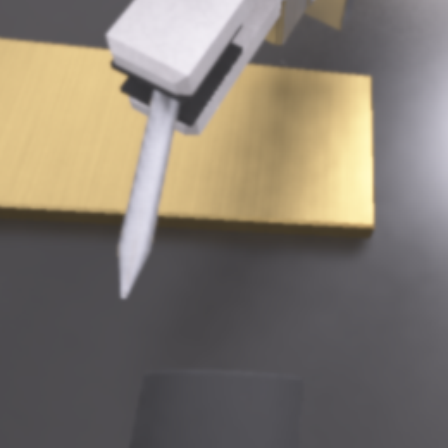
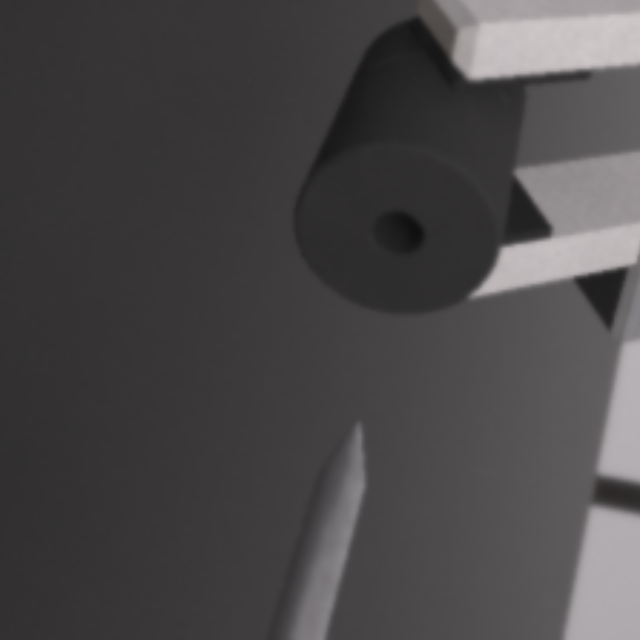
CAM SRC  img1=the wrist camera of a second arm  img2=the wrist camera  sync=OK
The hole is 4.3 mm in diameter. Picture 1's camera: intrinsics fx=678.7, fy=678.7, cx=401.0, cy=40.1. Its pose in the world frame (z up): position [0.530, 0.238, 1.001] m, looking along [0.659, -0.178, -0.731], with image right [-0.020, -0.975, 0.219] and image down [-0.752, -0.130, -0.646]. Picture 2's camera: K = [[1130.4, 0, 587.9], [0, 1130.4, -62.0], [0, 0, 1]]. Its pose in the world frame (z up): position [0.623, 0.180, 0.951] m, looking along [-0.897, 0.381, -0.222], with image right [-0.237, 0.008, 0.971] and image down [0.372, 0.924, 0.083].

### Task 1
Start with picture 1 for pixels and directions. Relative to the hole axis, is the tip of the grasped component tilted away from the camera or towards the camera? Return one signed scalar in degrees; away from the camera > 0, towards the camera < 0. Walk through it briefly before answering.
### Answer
Tip at (123, 298)
20 mm back along its center line: (158, 137)
If it were straight, that would be at (158, 137)
The difference has a component of 0.0 px away from the camera
At about 2.67 px/mm, that's 0.0 / 2.67 = 0.0 mm
Its tail end leans asin(0.0 / 20) = 0° that way
Final answer: 0
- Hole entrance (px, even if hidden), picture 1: (225, 375)
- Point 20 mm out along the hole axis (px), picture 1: (249, 198)
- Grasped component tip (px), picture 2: (356, 424)
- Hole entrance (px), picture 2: (397, 234)
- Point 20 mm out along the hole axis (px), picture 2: (338, 422)
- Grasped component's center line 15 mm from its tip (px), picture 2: (307, 595)
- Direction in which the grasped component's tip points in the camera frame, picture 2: [0.04, -0.38, 0.92]
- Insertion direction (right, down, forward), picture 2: [0.04, -0.38, 0.92]
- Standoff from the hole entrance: 7.8 mm
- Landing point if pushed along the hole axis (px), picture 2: (377, 354)
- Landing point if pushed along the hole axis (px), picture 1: (107, 372)
